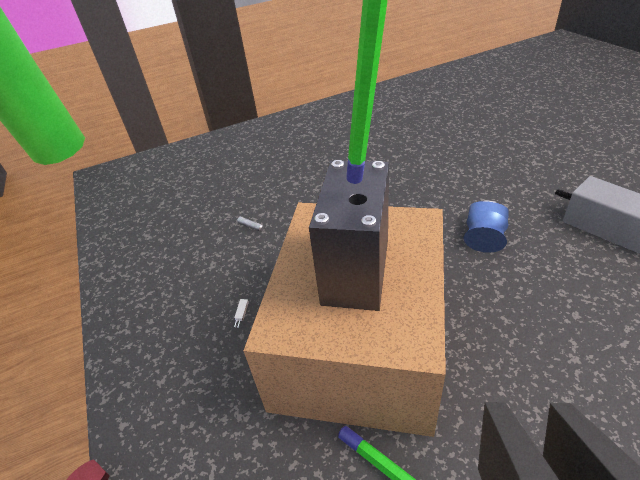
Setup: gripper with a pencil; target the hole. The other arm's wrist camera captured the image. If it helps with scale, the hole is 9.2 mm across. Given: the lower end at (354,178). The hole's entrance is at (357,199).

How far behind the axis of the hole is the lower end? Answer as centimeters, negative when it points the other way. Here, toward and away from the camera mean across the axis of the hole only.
0.26
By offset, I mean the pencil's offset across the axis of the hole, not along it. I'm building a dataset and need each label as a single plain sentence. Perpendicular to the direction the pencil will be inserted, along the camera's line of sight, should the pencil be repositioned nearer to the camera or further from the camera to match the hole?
It should be repositioned nearer to the camera.
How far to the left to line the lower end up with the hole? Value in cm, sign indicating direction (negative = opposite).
-0.13
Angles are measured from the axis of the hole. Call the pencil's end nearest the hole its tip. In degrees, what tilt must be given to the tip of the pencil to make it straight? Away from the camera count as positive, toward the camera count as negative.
-14°
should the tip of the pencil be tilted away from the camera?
no
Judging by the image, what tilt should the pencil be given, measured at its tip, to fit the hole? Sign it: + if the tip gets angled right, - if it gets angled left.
6°
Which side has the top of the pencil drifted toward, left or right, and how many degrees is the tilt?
Right, 6°
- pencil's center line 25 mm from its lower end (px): (358,141)
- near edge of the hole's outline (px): (358,204)
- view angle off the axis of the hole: 53 degrees
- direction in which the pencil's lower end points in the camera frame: [-0.01, 0.55, 0.83]
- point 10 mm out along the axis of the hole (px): (357,182)
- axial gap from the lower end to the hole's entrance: 1.06 cm
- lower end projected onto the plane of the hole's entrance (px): (355,196)
